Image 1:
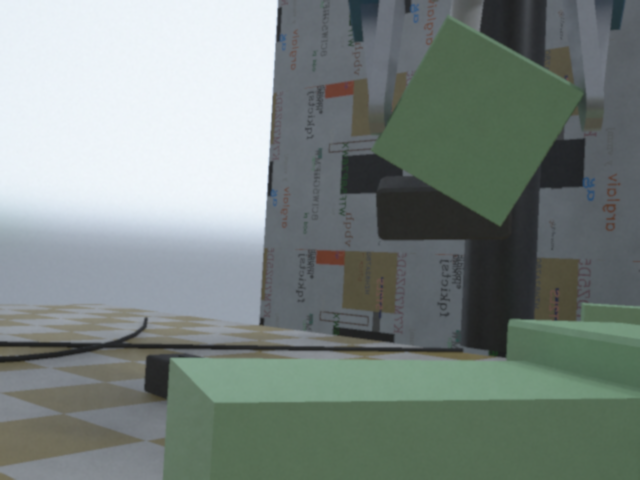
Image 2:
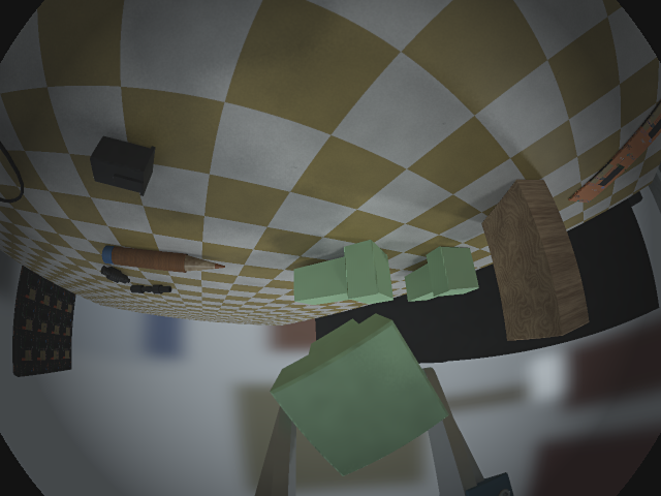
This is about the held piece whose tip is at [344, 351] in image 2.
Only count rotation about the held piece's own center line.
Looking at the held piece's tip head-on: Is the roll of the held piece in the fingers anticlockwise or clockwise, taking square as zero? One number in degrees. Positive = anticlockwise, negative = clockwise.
-31
